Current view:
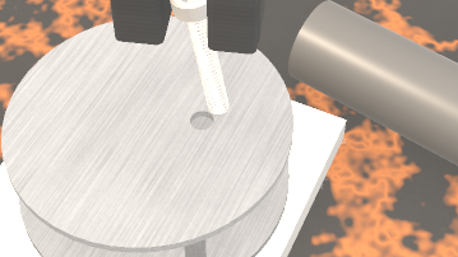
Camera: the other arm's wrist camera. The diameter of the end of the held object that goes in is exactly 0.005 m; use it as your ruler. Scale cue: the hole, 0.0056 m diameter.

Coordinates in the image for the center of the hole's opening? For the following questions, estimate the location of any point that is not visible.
(201, 120)

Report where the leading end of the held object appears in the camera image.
(219, 107)

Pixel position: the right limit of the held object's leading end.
(229, 106)

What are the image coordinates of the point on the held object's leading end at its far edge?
(218, 100)

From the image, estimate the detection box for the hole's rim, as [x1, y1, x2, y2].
[190, 111, 213, 129]

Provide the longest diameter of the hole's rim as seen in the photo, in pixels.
24

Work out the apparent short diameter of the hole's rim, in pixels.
19

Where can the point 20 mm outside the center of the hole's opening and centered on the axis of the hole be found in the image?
(199, 65)

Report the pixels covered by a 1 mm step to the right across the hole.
4.3

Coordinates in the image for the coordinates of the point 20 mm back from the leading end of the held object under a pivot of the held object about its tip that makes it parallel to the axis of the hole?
(218, 51)

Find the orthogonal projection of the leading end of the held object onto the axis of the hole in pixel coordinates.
(201, 113)

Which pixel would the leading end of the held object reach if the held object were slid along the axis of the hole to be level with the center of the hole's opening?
(219, 114)

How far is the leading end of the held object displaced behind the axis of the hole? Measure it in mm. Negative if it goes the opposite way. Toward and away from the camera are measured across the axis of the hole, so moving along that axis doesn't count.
2

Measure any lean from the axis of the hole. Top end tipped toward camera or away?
away

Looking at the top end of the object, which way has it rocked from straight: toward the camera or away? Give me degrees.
Away from the camera, 4.3°

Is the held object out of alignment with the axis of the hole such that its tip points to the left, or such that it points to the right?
right

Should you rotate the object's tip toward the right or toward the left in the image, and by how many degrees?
Toward the left, 8.3°
